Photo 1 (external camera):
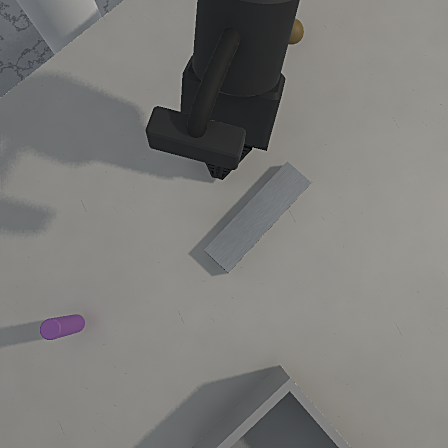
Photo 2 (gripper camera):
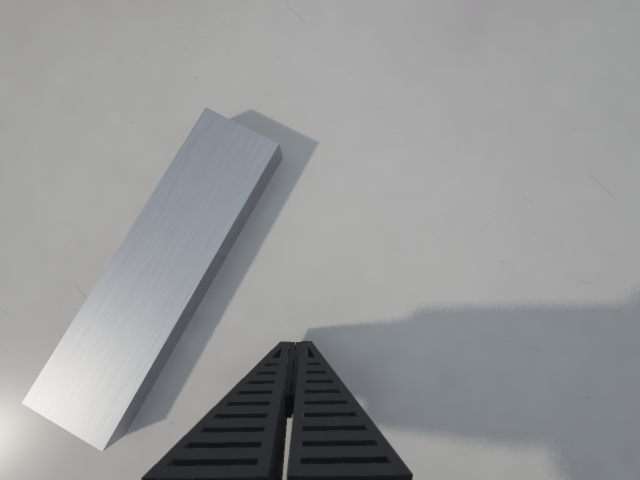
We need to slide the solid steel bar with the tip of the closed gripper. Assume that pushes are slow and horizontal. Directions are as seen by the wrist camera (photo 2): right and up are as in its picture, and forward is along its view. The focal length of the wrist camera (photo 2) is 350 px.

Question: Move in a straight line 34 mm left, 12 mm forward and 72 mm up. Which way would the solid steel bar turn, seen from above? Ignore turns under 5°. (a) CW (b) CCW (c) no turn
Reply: b

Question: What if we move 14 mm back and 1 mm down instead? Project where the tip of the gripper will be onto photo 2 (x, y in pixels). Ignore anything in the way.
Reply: [293, 369]

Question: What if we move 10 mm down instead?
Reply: [296, 377]

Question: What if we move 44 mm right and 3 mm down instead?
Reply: [411, 360]
